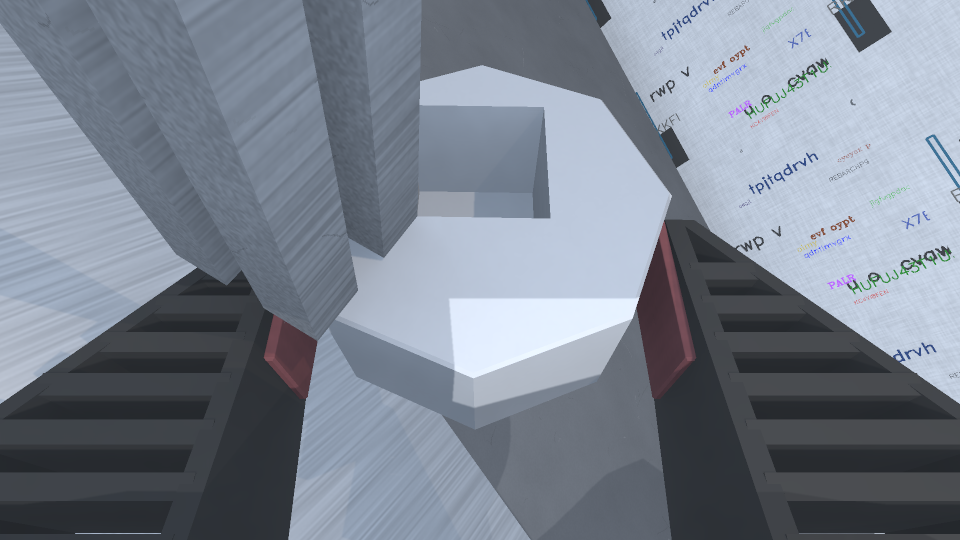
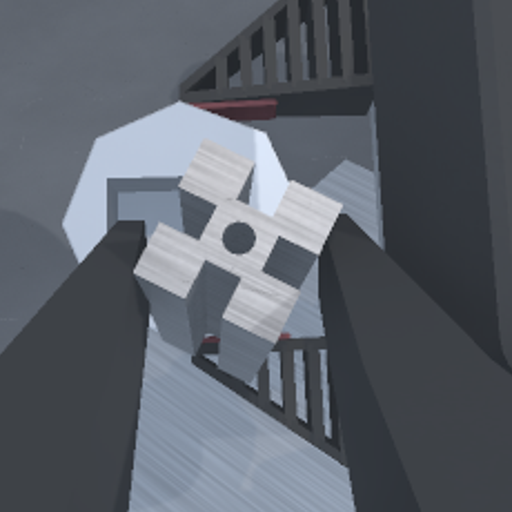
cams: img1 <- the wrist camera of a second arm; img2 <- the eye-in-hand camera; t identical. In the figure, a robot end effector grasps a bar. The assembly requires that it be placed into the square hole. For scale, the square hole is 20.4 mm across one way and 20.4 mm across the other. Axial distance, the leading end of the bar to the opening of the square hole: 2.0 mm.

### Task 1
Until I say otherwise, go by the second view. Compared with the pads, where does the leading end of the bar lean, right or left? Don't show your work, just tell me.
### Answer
left

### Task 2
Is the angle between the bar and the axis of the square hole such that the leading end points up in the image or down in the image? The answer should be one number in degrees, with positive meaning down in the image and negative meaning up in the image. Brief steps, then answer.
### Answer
Leading end at (227, 318)
50 mm back along its center line: (233, 276)
If it were straight, that would be at (225, 313)
The difference has a component of 37.3 px up in the image
At about 6.45 px/mm, that's 37.3 / 6.45 = 5.8 mm
Its tail end leans asin(5.8 / 50) = 7° that way, so its leading end points down in the image
So: +7

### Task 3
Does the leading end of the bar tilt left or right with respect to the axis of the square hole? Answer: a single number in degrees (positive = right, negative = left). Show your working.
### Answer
Leading end at (227, 318)
50 mm back along its center line: (233, 276)
If it were straight, that would be at (225, 313)
The difference has a component of 8.5 px right
At about 6.44 px/mm, that's 8.5 / 6.44 = 1.3 mm
Its tail end leans asin(1.3 / 50) = 1° that way, so its leading end points left
So: -1

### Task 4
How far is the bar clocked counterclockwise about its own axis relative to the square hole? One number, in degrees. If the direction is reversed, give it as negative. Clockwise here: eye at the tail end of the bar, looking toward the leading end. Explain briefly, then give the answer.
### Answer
Across its leading end, its midline runs from (184, 297) to (271, 340)
Matched to the square hole, that would run from (179, 320) to (276, 317)
So it's rolled about 28° clockwise
So: -28

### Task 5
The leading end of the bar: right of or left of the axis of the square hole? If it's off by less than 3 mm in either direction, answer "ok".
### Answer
right

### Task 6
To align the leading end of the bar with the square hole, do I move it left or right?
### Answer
left

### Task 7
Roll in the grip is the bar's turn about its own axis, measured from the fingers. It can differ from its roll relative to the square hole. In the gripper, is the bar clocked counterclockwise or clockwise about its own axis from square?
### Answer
clockwise

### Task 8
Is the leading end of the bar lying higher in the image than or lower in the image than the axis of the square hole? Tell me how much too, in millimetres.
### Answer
lower, 19.8 mm

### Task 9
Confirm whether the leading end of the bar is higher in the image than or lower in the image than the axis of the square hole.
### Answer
lower
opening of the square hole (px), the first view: (473, 157)
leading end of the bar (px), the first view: (302, 234)
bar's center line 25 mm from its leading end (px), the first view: (247, 66)
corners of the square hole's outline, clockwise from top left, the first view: (406, 105), (544, 106), (550, 218), (391, 215)
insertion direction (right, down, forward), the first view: [0.00, 0.51, 0.86]
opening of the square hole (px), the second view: (155, 224)
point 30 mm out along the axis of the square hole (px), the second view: (141, 205)
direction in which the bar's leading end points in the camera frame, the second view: [-0.02, 0.22, 0.98]
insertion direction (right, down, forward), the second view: [0.00, 0.10, 0.99]
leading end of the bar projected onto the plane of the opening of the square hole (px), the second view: (227, 319)
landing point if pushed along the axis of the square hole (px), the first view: (307, 243)

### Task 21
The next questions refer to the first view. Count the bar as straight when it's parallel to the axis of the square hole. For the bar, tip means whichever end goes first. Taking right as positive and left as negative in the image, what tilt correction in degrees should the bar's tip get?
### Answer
6°
